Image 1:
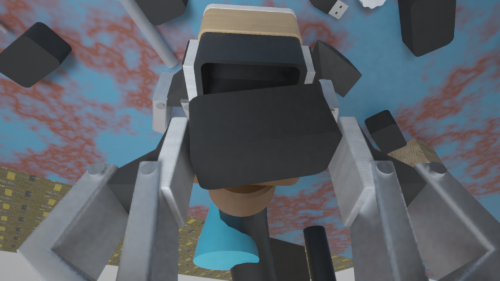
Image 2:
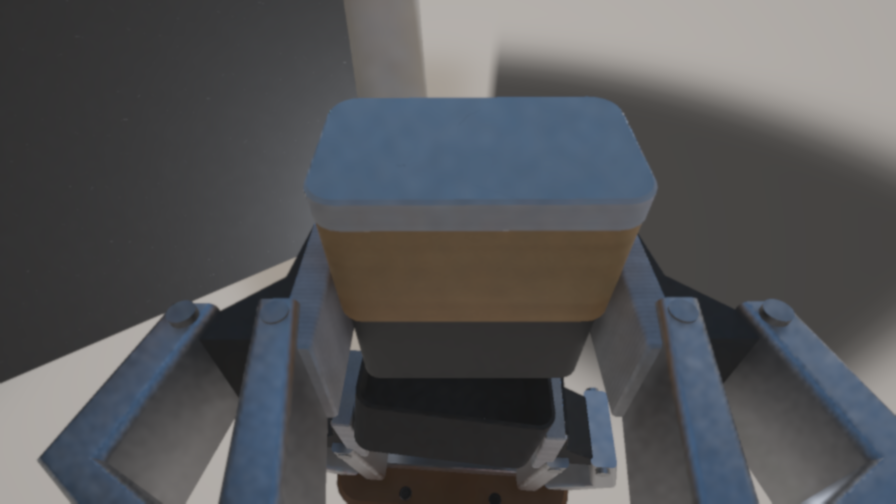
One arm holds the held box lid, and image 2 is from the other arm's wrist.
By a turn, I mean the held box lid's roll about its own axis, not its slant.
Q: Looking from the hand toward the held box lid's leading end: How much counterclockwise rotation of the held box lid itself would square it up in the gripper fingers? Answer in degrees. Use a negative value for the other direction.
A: 1

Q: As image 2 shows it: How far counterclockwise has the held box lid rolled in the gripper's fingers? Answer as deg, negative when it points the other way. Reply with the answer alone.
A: 1
